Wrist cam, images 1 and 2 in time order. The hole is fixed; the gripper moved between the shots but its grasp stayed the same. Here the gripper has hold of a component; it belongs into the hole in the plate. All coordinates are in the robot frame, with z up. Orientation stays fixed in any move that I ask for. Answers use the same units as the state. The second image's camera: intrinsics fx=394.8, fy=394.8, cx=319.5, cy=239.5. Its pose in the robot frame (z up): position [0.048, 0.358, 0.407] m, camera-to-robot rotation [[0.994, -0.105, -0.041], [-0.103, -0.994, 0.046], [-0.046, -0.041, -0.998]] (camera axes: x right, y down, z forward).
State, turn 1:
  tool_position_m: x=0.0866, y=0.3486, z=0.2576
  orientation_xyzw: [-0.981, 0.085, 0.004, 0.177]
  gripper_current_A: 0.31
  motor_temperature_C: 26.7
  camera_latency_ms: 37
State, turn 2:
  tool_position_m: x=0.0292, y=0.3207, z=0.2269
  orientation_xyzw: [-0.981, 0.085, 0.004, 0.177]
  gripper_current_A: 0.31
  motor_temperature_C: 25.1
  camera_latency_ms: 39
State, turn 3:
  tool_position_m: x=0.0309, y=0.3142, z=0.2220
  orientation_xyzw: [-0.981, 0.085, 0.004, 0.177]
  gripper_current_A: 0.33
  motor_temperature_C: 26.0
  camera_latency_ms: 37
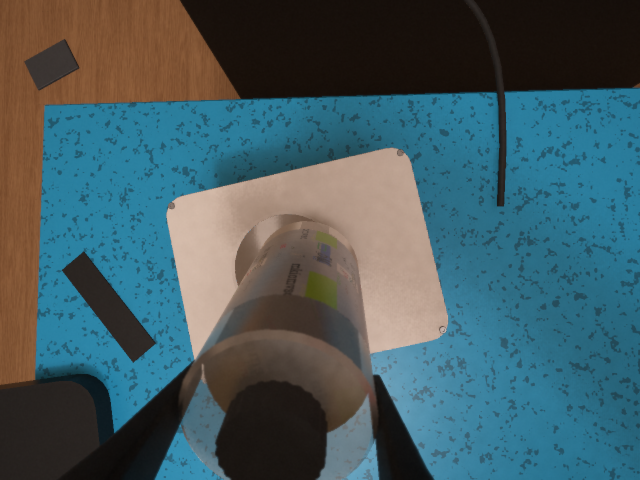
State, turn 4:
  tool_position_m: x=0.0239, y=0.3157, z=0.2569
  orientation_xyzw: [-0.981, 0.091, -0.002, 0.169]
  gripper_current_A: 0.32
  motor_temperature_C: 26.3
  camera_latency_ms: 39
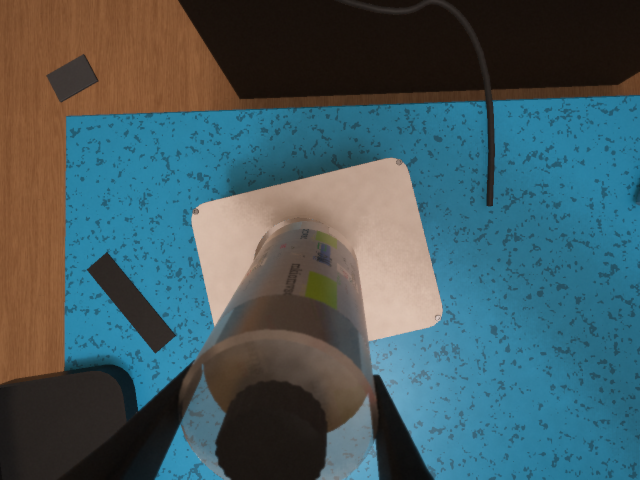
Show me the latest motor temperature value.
26.3 C
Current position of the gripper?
x=0.0239, y=0.3157, z=0.2569
